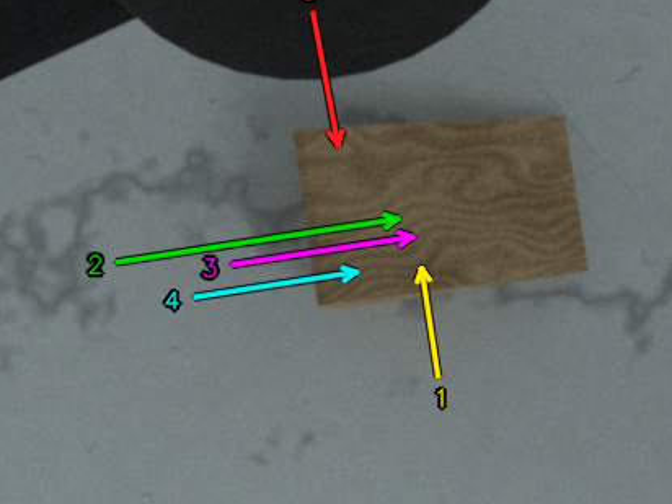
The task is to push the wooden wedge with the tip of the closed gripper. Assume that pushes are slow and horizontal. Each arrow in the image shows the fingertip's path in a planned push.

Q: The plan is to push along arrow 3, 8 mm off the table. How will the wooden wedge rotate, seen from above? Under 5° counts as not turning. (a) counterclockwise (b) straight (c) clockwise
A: a

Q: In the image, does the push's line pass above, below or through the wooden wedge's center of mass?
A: Below it

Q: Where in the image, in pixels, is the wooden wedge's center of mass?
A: (412, 213)

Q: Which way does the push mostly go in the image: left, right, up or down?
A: right

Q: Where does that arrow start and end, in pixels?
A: From (232, 264) to (412, 236)
